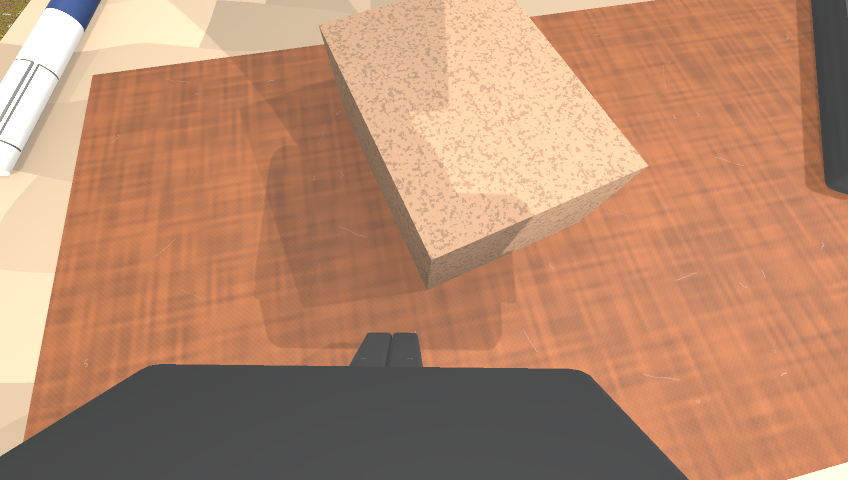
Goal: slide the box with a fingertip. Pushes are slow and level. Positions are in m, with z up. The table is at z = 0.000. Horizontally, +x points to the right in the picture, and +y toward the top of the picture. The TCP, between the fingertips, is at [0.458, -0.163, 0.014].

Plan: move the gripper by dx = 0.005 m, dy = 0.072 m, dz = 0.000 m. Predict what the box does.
It slides along with almost no turn.

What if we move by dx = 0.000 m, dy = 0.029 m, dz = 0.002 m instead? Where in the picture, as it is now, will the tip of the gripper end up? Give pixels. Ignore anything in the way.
[394, 273]
